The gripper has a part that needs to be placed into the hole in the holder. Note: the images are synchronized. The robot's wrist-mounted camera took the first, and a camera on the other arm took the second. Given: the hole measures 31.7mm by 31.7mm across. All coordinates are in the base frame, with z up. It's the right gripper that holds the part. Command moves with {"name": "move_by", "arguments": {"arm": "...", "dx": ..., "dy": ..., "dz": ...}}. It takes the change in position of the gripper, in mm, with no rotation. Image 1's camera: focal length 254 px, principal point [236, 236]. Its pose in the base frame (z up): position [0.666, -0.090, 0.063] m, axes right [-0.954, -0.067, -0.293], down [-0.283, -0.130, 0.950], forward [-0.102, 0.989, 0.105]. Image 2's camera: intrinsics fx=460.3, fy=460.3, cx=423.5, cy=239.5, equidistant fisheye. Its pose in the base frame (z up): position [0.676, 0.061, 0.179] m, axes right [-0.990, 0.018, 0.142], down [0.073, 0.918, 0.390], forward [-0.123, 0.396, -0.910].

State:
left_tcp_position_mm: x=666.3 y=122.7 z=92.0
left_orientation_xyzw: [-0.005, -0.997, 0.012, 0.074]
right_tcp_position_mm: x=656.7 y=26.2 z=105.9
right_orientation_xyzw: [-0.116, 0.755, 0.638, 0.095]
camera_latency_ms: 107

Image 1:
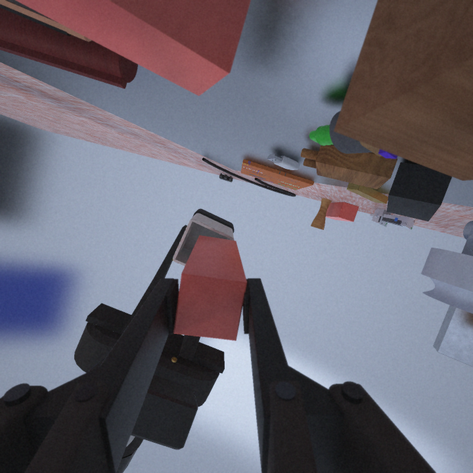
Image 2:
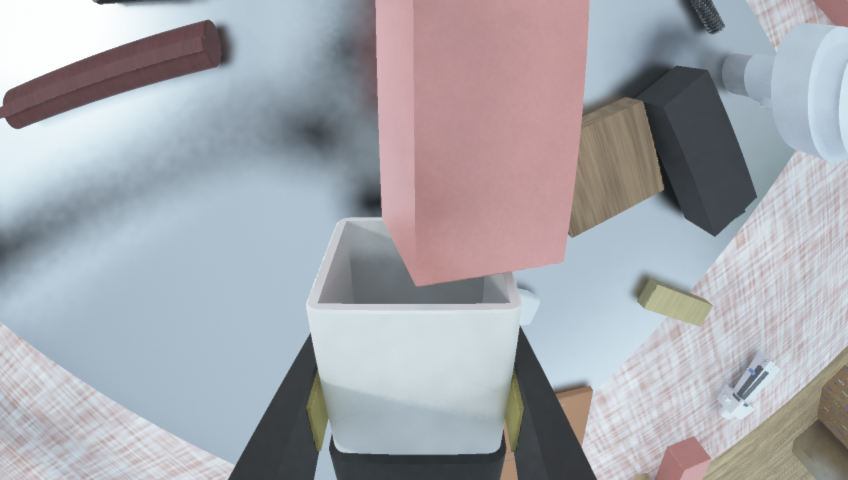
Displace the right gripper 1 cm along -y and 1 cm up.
{"name": "move_by", "arguments": {"arm": "right", "dx": 0.0, "dy": -10.0, "dz": 10.0}}
